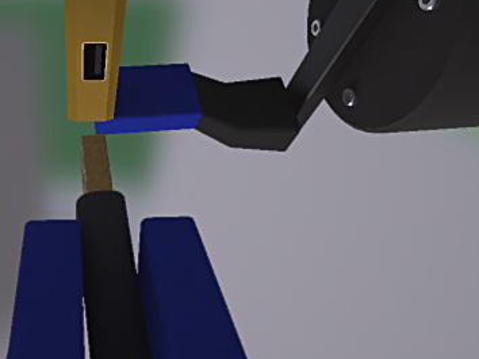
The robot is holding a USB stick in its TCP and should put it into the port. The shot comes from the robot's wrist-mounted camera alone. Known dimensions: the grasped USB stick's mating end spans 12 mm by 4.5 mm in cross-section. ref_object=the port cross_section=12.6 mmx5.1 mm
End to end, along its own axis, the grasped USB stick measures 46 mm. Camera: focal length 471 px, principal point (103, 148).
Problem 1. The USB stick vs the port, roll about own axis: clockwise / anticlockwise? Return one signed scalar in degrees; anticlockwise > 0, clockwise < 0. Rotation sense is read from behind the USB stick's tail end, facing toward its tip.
0

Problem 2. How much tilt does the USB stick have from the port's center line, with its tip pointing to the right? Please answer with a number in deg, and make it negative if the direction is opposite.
-4

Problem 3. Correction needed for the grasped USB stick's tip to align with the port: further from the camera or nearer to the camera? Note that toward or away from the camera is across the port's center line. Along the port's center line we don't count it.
further

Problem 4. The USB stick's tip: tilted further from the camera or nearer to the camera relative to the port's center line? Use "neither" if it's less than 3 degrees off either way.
neither

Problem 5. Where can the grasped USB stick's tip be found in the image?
(91, 150)

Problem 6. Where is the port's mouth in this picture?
(94, 62)

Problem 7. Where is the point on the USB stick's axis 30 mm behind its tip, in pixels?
(112, 309)

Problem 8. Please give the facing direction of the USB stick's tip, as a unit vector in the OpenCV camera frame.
[-0.12, -0.85, 0.51]

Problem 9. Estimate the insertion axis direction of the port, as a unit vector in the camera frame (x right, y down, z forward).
[-0.05, -0.86, 0.51]

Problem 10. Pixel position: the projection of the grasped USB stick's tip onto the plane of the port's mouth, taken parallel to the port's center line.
(88, 53)

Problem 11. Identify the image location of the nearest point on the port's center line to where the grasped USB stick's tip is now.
(99, 158)
